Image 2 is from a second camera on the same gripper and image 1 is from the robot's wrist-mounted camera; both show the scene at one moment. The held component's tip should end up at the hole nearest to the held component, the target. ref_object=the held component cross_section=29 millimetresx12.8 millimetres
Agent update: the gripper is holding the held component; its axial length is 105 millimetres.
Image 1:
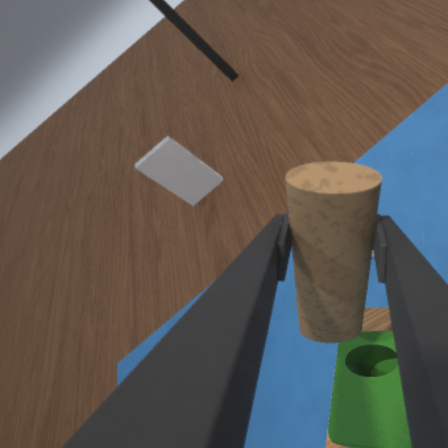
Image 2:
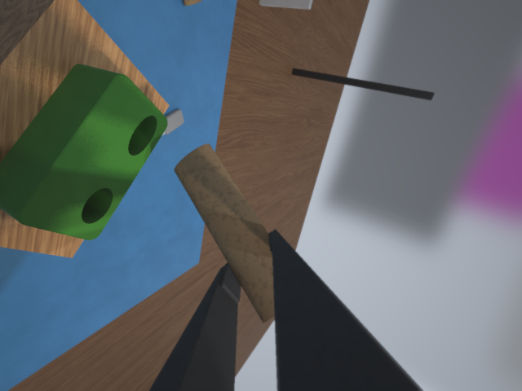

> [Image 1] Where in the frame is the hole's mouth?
[370, 360]

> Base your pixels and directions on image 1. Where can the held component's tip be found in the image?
[330, 328]

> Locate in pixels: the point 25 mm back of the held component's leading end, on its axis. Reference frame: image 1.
[331, 303]

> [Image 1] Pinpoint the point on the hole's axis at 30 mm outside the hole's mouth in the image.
[341, 344]

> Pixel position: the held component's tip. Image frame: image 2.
[192, 158]

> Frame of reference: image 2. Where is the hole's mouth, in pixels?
[143, 135]

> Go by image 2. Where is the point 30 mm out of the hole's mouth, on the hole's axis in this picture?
[175, 147]

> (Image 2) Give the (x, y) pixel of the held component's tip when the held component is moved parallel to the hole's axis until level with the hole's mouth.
[144, 140]

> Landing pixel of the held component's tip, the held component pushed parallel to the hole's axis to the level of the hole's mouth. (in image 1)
[374, 353]

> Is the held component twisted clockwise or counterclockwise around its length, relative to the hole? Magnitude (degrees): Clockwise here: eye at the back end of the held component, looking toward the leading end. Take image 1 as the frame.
10° counterclockwise

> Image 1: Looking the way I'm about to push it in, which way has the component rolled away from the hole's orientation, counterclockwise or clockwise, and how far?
Counterclockwise, 10°.

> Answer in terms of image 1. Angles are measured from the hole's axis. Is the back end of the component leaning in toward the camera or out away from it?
toward

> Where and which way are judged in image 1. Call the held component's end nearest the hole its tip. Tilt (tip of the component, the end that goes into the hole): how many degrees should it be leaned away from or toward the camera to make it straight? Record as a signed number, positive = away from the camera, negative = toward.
-26°

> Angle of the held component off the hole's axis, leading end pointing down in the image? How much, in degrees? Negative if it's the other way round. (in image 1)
20

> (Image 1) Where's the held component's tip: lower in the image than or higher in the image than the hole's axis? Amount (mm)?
3.7 mm higher
